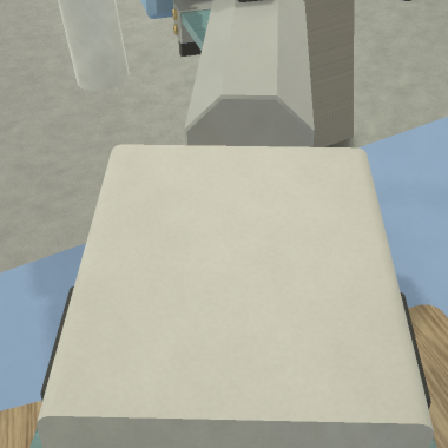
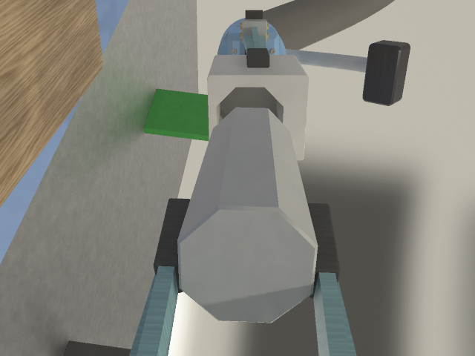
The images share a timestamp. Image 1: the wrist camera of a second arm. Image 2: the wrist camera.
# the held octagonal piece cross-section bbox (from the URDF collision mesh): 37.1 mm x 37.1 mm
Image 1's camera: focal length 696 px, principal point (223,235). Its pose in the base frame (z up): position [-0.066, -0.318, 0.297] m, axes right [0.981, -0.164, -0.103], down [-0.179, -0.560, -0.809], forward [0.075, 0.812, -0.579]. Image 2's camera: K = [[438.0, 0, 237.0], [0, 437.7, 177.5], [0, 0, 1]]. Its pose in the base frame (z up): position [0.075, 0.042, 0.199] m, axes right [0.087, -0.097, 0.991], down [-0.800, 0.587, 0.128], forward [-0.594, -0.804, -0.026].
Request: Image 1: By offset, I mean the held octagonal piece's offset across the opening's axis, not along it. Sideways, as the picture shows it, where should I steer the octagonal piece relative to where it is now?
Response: Further left
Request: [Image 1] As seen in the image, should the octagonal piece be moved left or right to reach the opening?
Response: Left
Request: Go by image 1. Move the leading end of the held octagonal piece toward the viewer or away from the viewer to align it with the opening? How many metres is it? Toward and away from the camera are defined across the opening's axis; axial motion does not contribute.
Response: 0.0004 m toward
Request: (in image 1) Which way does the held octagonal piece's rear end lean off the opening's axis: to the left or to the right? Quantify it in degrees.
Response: 2° right
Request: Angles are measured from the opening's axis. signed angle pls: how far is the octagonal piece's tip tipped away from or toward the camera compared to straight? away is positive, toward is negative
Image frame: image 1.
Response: -2°
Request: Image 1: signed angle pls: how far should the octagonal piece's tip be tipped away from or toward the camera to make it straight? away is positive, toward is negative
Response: +2°
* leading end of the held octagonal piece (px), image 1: (248,154)
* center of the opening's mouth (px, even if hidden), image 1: (235,267)
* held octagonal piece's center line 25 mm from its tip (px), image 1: (251,113)
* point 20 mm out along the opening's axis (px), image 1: (236,215)
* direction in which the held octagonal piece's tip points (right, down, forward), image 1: [-0.07, 0.61, -0.79]
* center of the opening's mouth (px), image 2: (249,120)
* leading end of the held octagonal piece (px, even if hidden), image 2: (250,144)
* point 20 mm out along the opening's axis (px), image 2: (250,131)
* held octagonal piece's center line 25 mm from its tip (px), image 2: (250,162)
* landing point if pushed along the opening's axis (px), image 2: (249,114)
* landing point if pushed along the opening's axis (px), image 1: (249,268)
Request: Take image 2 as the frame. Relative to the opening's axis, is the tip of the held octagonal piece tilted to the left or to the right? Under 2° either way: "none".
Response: none
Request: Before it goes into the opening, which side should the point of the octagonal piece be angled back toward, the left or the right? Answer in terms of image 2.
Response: It should be angled back toward the left.
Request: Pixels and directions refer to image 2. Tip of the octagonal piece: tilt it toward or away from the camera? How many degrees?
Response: Toward, 2°
